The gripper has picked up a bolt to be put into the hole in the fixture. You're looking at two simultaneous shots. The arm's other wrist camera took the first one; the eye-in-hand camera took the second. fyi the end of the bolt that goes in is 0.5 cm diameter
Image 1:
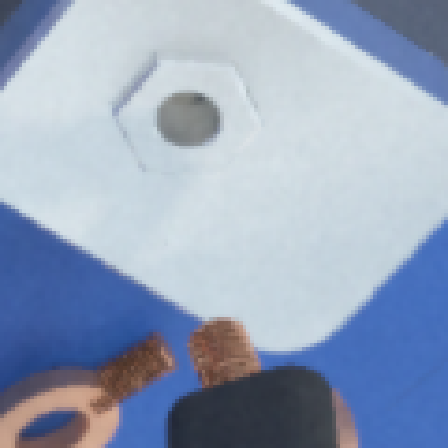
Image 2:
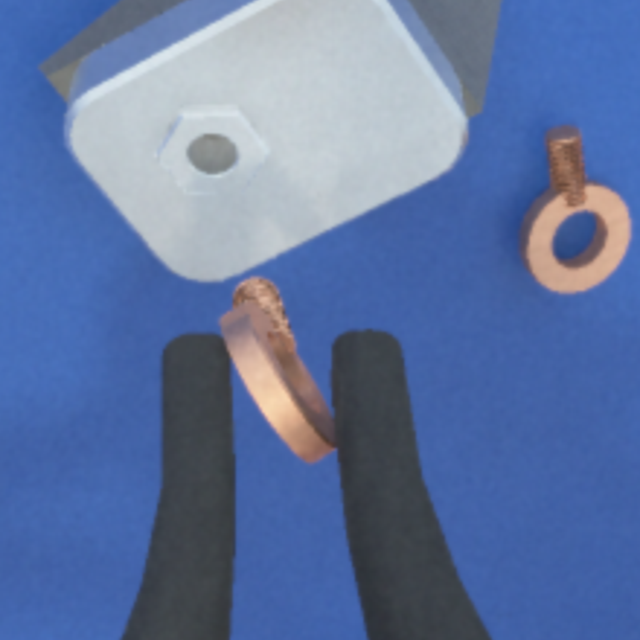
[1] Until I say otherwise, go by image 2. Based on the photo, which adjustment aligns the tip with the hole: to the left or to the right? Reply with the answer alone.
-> Left
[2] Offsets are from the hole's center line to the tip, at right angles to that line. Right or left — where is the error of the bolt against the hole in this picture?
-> Right
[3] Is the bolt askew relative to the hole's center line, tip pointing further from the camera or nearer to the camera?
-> Further
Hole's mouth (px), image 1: (187, 121)
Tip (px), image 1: (217, 339)
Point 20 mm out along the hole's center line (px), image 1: (193, 254)
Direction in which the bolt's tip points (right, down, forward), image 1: [-0.24, -0.57, 0.79]
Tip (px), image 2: (255, 297)
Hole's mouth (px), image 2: (212, 155)
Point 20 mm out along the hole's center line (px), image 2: (208, 265)
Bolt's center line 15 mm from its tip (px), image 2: (278, 375)
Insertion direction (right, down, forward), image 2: [0.02, -0.54, 0.84]
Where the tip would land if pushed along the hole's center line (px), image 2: (255, 155)
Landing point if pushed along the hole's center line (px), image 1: (207, 165)
